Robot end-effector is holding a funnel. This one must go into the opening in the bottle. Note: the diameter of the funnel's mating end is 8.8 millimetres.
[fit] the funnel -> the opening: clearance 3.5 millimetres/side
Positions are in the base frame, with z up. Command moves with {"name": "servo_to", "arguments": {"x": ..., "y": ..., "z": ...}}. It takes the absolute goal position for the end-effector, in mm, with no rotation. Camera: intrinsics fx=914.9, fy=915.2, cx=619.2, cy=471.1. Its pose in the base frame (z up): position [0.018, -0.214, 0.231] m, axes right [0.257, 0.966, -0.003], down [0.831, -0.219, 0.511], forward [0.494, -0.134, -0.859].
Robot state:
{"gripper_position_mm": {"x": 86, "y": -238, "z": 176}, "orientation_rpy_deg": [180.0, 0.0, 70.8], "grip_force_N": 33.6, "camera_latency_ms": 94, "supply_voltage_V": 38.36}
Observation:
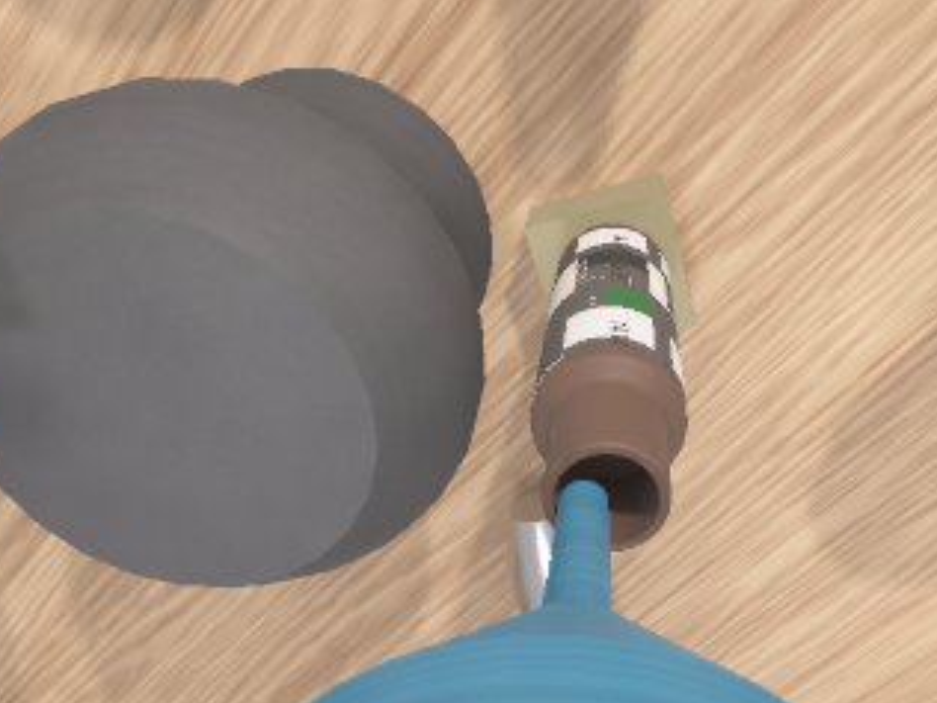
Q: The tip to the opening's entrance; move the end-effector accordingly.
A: {"name": "servo_to", "arguments": {"x": 88, "y": -235, "z": 174}}

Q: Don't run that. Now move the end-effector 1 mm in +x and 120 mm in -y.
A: {"name": "servo_to", "arguments": {"x": 87, "y": -358, "z": 176}}
